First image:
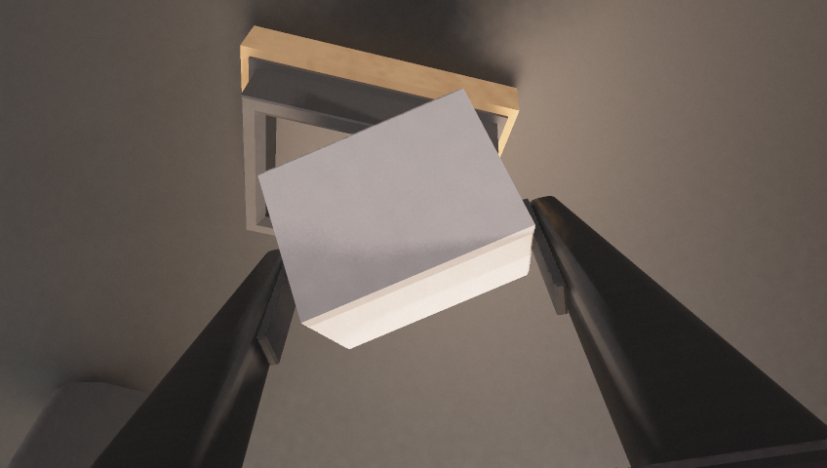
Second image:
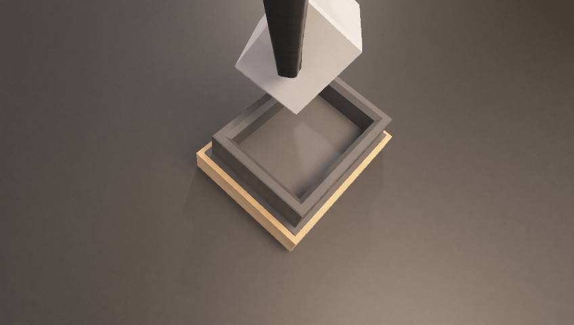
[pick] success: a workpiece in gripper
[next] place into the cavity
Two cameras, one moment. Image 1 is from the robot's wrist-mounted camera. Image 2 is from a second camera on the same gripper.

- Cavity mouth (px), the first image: [359, 195]
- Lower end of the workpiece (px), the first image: [374, 161]
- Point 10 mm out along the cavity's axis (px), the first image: [352, 223]
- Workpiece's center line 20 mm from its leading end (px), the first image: [409, 245]
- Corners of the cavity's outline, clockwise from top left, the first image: [263, 119], [471, 166], [437, 257], [263, 221]
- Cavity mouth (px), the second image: [308, 126]
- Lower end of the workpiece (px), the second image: [274, 65]
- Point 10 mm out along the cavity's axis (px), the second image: [314, 111]
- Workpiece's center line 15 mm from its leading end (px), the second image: [301, 35]
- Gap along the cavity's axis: 13 mm
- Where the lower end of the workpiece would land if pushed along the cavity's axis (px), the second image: [270, 88]
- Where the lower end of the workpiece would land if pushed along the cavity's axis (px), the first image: [383, 125]

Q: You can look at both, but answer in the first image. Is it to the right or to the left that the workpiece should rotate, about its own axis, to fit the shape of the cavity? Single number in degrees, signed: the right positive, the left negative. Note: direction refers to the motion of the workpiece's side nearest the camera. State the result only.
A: 25

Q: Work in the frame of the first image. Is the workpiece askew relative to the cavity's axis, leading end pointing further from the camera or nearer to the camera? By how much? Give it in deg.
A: 14 degrees nearer

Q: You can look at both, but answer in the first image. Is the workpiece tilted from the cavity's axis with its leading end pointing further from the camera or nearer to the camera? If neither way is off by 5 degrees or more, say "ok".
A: Nearer

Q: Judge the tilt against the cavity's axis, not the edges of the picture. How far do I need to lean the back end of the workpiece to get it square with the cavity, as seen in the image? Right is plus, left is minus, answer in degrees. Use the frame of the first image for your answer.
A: -29°

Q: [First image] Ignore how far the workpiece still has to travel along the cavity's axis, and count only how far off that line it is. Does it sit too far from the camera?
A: No.

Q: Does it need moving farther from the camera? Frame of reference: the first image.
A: Yes.
